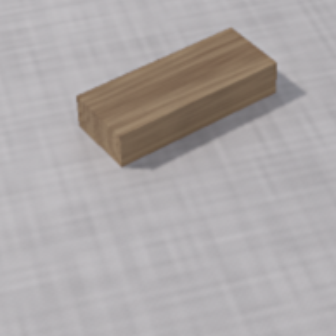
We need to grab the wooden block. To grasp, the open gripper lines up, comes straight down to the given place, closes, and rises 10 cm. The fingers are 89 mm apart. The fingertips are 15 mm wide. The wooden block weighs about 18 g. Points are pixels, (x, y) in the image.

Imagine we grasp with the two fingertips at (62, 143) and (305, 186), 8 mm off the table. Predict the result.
A finger catches its edge, and pushes it aside.
